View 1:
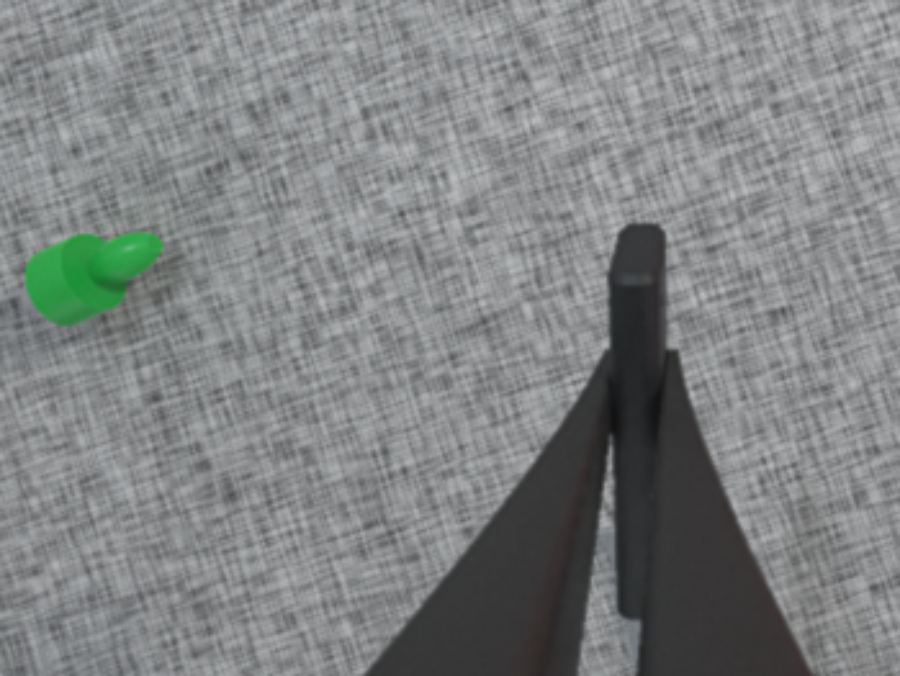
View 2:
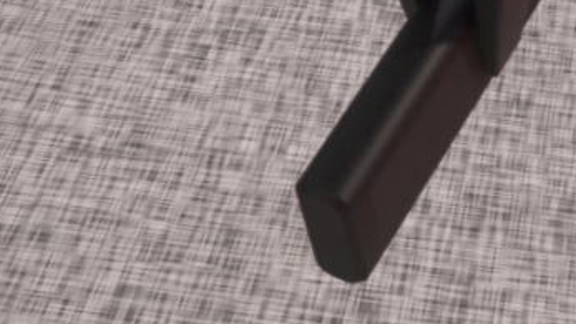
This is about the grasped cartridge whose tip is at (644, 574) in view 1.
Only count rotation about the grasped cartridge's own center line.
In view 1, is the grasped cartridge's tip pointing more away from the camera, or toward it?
Away

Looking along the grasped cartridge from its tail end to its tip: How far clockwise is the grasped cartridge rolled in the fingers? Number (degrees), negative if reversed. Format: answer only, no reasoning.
0.7
